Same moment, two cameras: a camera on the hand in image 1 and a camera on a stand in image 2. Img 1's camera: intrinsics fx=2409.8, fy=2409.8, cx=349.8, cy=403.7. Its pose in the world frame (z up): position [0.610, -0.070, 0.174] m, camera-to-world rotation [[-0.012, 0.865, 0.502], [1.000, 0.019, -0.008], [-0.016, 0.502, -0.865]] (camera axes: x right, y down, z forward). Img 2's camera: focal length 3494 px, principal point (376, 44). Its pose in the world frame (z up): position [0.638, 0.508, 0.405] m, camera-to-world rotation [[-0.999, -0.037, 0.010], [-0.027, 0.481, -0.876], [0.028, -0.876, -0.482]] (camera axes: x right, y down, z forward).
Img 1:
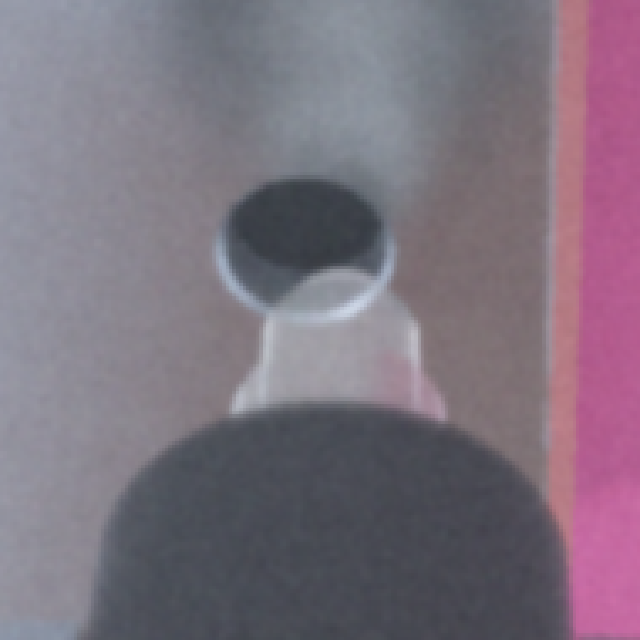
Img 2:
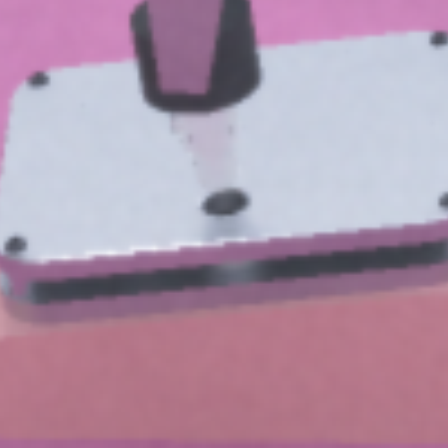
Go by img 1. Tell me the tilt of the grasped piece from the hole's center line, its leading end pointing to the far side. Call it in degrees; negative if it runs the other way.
-1
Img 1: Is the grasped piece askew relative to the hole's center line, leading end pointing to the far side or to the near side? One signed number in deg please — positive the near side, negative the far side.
+1
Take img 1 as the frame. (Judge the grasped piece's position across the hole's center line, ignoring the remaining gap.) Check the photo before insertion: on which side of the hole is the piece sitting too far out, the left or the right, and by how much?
The right, 2.2 mm
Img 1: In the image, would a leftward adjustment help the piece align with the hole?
Yes
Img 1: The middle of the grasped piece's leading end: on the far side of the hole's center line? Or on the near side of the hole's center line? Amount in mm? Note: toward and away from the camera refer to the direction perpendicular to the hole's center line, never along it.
0.4 mm to the far side
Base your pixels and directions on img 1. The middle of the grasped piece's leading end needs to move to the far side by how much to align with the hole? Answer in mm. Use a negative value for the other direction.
-0.4
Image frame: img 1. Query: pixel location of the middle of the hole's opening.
(305, 251)
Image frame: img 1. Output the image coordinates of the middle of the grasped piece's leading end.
(342, 310)
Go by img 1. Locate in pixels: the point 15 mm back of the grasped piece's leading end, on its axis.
(336, 483)
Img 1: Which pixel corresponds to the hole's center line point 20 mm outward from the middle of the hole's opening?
(295, 470)
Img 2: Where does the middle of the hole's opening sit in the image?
(225, 201)
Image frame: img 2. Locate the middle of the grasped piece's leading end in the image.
(219, 185)
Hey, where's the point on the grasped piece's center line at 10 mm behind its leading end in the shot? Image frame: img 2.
(211, 140)
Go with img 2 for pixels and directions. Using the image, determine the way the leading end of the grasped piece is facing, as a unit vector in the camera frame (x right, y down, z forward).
[0.12, 0.87, 0.48]
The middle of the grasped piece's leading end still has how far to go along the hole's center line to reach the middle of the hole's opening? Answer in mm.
5.2 mm
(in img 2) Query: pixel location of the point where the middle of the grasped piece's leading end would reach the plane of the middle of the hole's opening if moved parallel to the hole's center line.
(222, 208)
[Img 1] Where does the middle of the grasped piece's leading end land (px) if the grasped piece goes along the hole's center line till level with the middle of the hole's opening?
(343, 258)
